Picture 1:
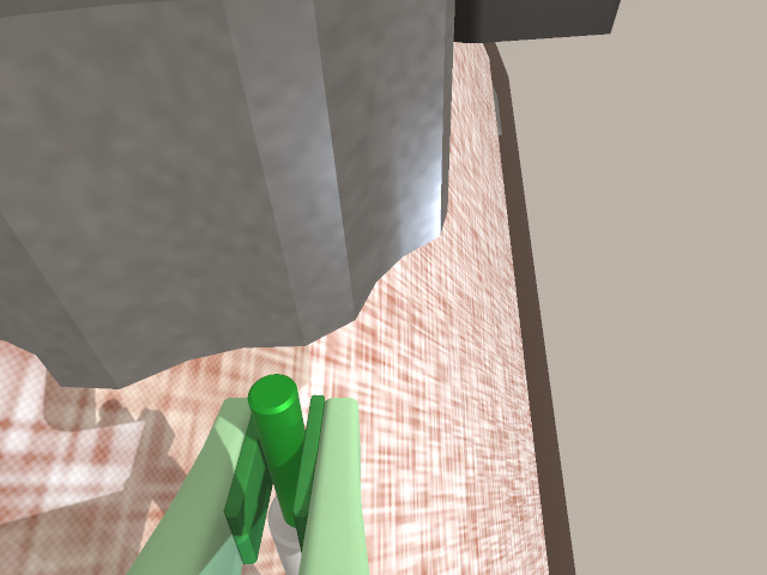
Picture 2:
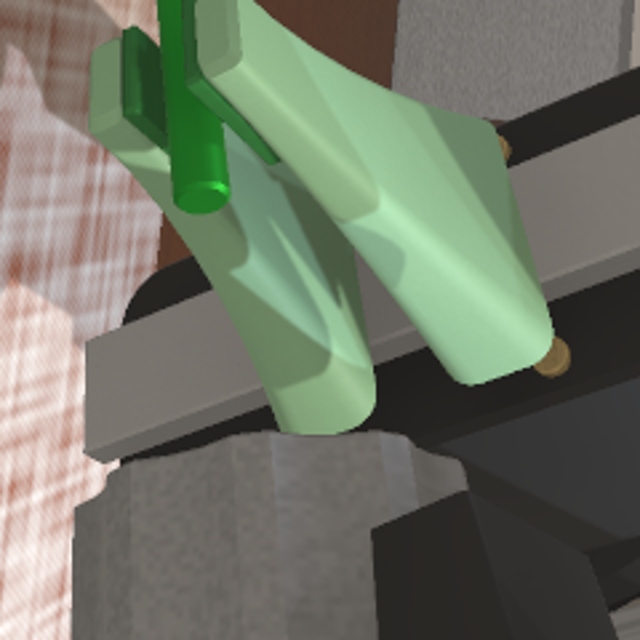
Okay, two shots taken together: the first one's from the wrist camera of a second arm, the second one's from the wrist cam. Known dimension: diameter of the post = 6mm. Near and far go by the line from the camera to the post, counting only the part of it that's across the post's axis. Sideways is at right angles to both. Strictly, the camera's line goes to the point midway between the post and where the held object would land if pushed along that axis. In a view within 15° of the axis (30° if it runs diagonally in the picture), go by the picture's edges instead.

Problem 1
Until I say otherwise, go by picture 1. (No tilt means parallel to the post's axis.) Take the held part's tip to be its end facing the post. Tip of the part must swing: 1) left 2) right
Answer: 1
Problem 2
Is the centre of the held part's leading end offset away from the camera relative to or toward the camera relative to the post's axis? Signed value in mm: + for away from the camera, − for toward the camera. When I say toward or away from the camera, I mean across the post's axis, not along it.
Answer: -4.6
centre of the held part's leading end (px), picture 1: (218, 203)
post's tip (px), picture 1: (272, 390)
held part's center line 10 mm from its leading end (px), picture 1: (173, 63)
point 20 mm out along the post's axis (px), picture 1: (239, 258)
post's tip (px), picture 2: (202, 201)
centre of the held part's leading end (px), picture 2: (270, 497)
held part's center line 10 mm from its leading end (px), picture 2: (281, 623)
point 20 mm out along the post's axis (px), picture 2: (222, 392)
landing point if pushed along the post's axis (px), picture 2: (235, 214)
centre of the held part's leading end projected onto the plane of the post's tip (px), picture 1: (275, 423)
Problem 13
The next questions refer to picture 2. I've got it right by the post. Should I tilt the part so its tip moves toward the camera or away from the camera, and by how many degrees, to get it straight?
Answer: Tip away from the camera, 2°
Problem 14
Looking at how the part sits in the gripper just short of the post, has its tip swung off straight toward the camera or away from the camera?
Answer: Its tip has swung 2° toward the camera.
